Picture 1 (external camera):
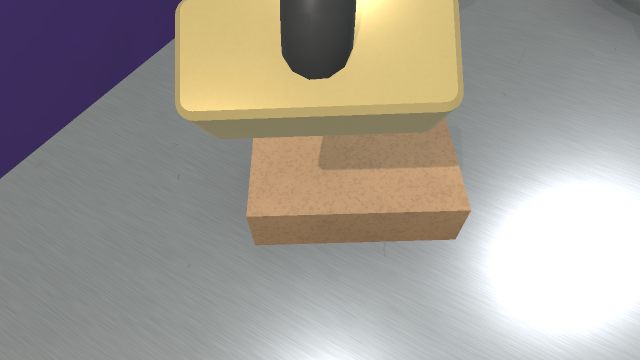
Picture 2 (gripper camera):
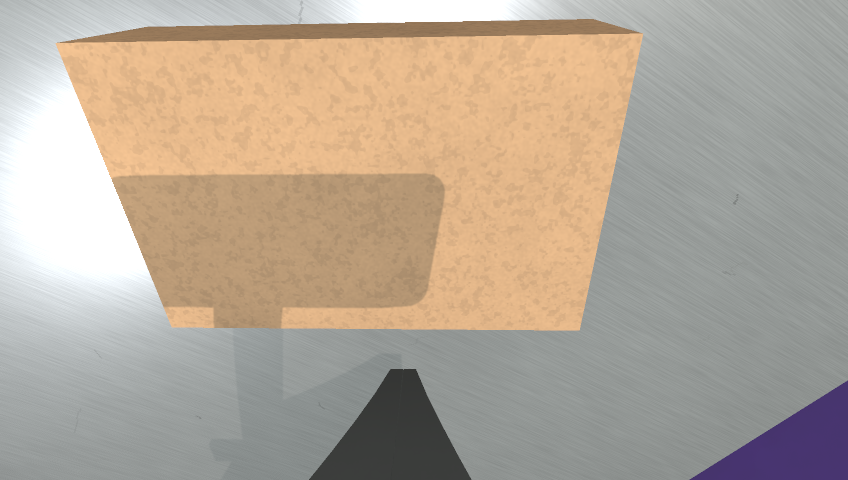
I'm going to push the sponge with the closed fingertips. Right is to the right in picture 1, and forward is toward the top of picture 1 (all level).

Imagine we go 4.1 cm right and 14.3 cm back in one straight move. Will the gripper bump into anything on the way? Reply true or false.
true
